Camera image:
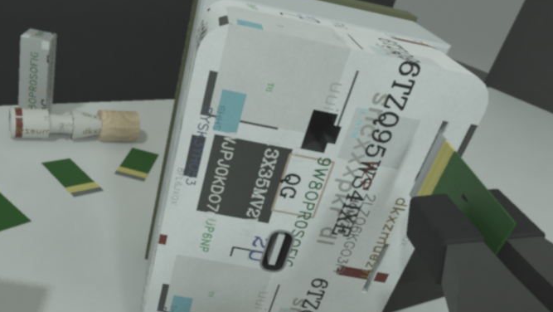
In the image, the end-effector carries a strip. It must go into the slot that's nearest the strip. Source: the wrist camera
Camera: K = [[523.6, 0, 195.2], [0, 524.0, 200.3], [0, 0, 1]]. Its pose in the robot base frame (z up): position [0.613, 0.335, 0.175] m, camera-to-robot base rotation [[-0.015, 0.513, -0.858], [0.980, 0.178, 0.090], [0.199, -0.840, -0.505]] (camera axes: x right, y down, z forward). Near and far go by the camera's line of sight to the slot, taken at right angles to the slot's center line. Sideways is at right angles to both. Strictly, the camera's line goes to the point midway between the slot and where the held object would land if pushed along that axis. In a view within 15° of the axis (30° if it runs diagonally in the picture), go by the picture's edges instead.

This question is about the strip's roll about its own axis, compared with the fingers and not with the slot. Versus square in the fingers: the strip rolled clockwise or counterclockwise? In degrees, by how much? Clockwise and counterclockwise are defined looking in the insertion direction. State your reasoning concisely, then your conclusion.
Across its leading end, its midline runs from [410, 194] to [440, 133]
Square in the fingers, that would run from [420, 195] to [429, 133]
So it's rolled about 18° clockwise
So: clockwise, 18°
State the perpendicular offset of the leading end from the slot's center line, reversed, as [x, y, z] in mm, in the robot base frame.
[0.0, 5.3, 0.0]
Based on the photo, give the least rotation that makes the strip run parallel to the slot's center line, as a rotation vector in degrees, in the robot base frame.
[0, -2, 1]
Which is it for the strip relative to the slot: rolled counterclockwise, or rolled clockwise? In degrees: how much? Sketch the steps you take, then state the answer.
Across its leading end, its midline runs from [410, 194] to [440, 133]
Matched to the slot, that would run from [410, 194] to [440, 133]
So it's rolled about 0°
So: 0°
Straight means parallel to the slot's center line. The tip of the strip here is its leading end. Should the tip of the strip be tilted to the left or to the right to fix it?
The tip should be tilted to the left.
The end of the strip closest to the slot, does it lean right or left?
It leans right.
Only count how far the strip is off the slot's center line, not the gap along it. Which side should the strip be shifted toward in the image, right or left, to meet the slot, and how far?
Right, 3.0 mm
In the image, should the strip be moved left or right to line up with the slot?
Right
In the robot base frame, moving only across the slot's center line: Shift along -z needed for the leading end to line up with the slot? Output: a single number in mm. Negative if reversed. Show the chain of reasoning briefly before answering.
Move right ≈ 3.0 mm, along [0.00, 0.57, 0.82]
Move to the far side ≈ 4.4 mm, along [0.00, 0.82, -0.57]
z: 3.0 × 0.82 + 4.4 × -0.57 = 0.0 mm
So: 0.0
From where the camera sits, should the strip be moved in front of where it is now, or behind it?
behind
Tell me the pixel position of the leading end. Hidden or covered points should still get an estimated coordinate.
[424, 165]
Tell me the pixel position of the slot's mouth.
[430, 153]
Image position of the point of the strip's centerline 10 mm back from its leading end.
[437, 184]
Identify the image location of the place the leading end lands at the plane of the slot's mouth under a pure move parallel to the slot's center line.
[413, 150]
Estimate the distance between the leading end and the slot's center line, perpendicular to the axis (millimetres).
5.3 mm
